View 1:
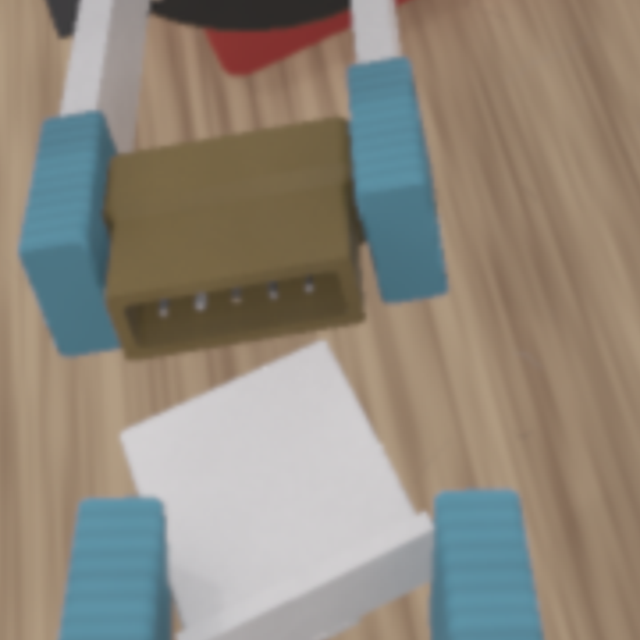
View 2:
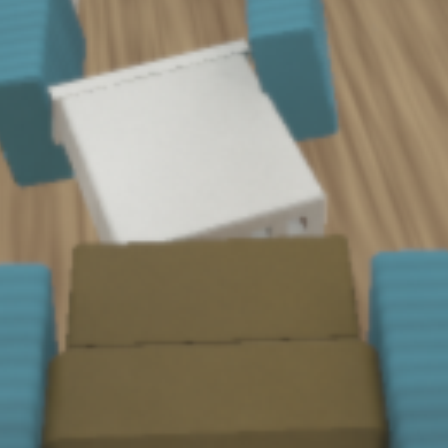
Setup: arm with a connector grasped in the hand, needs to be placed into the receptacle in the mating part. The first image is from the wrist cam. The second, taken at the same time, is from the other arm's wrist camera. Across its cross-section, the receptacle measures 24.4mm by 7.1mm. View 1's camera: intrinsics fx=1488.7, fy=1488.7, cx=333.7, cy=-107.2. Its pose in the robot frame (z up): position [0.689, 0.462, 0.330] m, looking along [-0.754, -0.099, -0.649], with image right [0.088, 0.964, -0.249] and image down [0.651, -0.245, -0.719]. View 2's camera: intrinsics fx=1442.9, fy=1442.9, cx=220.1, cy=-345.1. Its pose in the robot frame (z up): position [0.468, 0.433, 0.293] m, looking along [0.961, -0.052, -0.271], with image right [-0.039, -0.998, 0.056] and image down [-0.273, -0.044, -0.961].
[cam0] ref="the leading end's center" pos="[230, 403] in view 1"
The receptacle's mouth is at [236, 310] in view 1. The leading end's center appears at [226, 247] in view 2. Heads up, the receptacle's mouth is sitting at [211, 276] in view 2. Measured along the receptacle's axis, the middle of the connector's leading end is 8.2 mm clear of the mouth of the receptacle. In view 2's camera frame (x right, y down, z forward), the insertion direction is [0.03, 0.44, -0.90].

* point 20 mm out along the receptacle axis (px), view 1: [233, 461]
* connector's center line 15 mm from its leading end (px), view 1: [275, 510]
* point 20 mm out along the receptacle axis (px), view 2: [207, 132]
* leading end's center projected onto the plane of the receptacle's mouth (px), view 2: [228, 311]
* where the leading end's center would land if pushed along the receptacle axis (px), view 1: [231, 345]
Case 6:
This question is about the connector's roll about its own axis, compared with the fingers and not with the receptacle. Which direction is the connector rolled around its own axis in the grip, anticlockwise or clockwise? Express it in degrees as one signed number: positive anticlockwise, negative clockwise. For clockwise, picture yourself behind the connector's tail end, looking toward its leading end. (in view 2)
12.7
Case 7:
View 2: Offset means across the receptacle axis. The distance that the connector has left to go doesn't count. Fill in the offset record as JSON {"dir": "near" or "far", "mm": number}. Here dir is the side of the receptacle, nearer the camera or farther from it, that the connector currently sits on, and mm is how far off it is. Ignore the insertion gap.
{"dir": "far", "mm": 5.3}
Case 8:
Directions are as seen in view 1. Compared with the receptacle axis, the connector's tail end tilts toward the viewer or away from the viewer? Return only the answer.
toward
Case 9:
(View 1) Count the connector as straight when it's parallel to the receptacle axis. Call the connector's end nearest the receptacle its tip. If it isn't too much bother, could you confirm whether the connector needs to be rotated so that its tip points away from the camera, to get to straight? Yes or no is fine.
No
